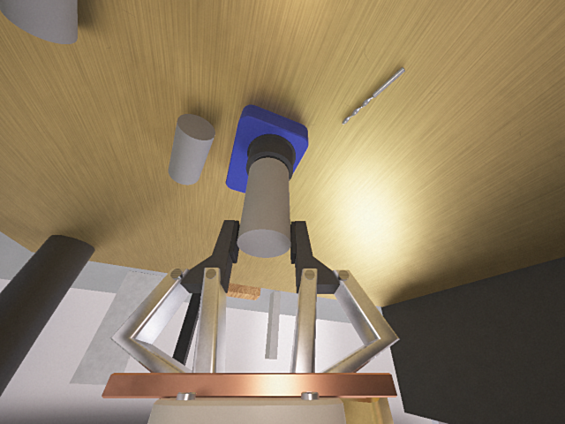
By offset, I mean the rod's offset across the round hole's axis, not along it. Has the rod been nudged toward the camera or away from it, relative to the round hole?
Toward it
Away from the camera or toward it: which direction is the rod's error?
Toward the camera.
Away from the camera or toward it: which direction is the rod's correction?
Away from the camera.
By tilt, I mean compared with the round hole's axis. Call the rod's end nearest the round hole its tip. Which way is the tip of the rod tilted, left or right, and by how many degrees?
Left, 2.5 degrees
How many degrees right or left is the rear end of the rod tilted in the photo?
2.5° right.
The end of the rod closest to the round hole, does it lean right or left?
It leans left.
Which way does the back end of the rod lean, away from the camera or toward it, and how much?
Toward the camera, 3.9 degrees.
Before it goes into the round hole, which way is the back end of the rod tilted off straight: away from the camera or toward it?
The back end is tilted 3.9° toward the camera.
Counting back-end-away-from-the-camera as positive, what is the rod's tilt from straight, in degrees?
-3.9 degrees
